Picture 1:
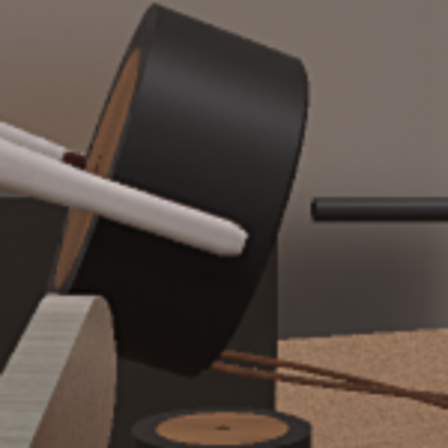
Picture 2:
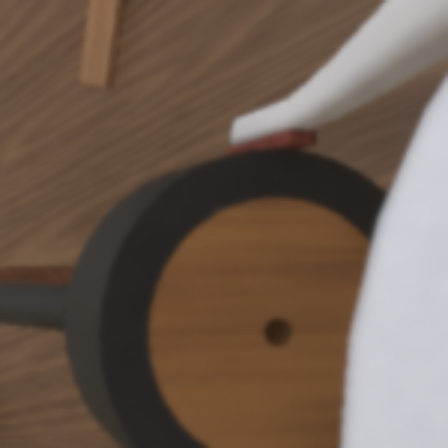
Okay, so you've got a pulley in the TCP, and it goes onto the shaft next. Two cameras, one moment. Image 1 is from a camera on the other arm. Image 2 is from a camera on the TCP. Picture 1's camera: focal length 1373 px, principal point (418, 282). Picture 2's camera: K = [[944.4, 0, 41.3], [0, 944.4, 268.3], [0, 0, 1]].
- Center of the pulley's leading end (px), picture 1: (244, 218)
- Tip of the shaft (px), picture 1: (313, 210)
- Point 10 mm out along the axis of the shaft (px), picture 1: (243, 210)
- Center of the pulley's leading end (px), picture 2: (216, 321)
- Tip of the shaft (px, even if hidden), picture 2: (170, 316)
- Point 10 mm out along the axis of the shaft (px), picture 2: (212, 319)
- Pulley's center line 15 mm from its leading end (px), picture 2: (258, 328)
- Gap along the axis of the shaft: 9.7 mm
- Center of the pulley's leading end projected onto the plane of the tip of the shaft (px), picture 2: (176, 318)
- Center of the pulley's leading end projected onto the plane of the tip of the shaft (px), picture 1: (312, 218)
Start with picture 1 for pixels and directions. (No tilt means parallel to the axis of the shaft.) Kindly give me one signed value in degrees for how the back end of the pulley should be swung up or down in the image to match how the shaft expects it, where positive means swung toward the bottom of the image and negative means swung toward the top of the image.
+19°
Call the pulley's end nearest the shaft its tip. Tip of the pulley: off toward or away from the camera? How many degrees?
Away, 2°
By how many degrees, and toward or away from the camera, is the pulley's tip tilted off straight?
2 degrees, away from the camera.
